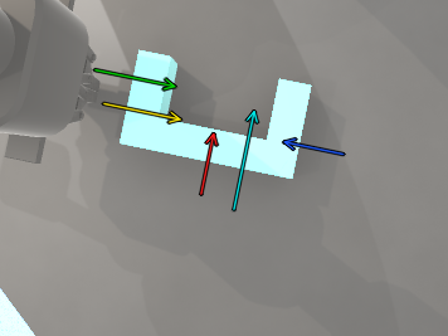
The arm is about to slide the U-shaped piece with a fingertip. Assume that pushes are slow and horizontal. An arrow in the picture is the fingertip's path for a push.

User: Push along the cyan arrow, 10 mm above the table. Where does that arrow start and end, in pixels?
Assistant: From (233, 209) to (254, 111)

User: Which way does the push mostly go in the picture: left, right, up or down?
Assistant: up

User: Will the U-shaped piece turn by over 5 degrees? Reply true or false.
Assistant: true
